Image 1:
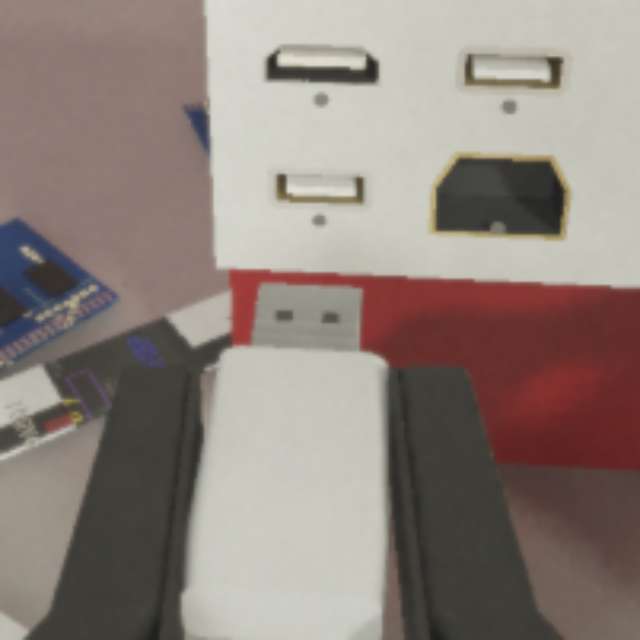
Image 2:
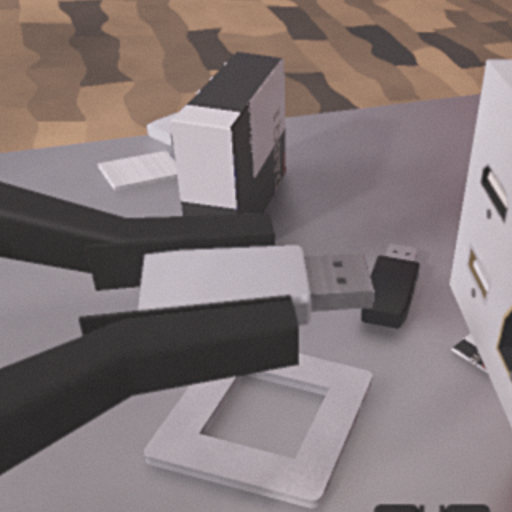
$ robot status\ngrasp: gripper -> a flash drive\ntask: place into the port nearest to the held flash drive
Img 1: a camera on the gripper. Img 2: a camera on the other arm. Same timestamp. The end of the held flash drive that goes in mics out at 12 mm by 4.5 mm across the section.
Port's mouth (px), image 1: [320, 189]
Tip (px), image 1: [310, 299]
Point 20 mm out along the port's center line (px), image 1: [311, 283]
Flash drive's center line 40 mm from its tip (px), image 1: [281, 609]
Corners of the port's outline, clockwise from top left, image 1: [275, 173], [365, 176], [364, 205], [276, 201]
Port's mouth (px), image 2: [478, 273]
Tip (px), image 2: [368, 280]
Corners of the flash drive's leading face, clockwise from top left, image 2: [363, 252], [374, 289], [373, 308], [362, 270]
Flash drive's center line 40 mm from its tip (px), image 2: [148, 293]
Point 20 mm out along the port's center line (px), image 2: [382, 279]
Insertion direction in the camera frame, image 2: [0.96, -0.06, 0.26]
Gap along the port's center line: 22.7 mm
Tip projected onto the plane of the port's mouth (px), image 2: [478, 273]
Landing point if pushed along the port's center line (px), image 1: [320, 189]
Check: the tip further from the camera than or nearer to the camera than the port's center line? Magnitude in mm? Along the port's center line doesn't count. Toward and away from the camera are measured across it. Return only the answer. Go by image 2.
0.0 mm
